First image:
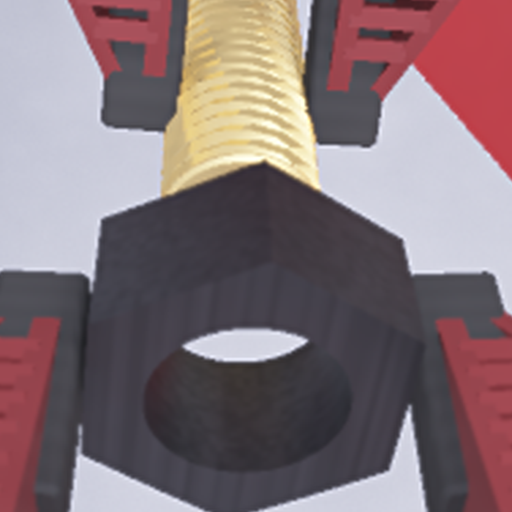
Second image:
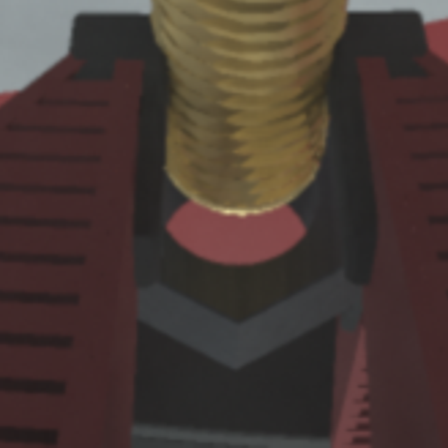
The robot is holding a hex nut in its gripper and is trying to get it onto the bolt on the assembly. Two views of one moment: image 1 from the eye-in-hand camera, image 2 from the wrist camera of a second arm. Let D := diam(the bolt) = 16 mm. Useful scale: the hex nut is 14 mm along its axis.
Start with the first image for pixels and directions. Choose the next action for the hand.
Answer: It's lined up and straight, so push it straight on.
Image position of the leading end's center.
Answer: [243, 294]
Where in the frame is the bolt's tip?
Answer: [241, 223]
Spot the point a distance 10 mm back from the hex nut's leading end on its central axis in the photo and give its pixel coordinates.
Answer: [246, 373]
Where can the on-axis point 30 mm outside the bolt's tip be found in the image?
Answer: [248, 466]
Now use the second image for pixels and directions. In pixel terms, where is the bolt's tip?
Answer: [241, 145]
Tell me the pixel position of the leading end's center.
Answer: [238, 193]
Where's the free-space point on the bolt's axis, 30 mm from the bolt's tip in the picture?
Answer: [234, 267]
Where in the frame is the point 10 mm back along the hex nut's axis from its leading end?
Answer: [235, 235]
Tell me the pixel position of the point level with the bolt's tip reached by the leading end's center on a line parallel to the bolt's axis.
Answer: [240, 146]
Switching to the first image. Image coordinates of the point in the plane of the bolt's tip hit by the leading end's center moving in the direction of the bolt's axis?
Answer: [241, 222]
